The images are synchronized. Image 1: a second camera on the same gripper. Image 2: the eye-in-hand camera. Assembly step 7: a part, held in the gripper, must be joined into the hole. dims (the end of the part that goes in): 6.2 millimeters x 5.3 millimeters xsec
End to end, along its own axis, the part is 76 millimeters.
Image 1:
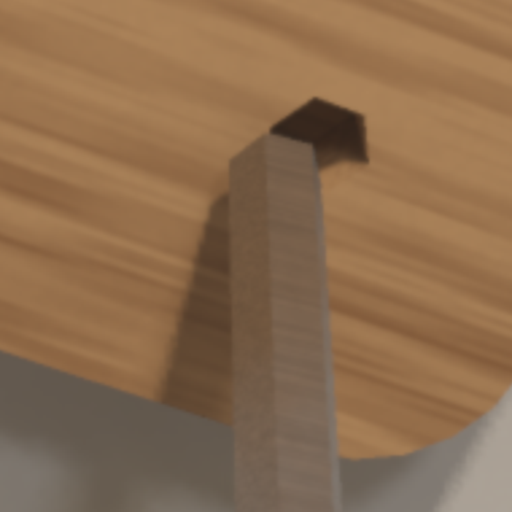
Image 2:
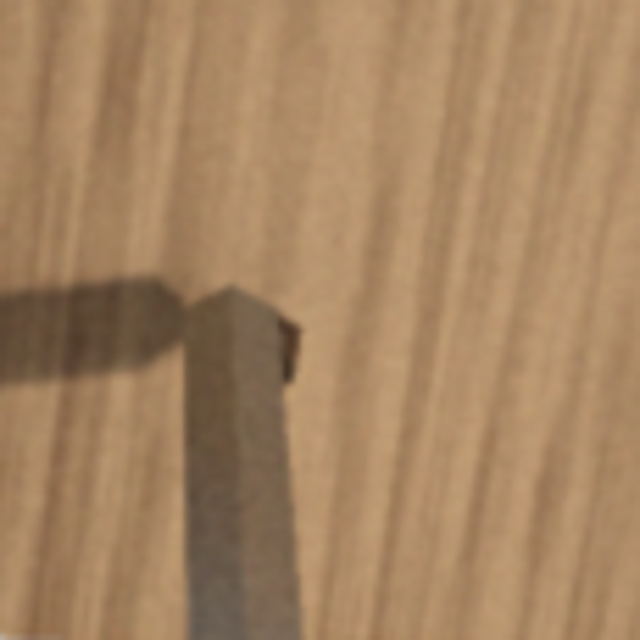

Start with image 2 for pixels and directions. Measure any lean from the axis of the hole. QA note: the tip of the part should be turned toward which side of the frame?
Left

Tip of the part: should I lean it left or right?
Left.

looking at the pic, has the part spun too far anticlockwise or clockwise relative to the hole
anticlockwise

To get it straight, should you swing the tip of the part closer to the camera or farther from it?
closer

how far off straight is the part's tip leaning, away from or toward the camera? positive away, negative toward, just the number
+4°

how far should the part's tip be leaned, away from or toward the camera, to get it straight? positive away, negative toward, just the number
-4°

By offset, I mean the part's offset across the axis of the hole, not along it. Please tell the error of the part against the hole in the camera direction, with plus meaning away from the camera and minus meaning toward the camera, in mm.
-3 mm
